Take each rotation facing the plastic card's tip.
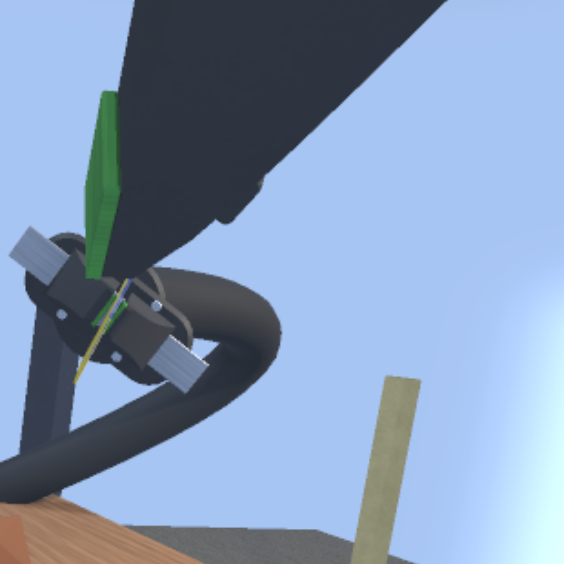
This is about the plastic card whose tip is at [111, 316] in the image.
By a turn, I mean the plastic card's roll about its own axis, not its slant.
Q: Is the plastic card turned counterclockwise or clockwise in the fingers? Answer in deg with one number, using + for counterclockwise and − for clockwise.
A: 9
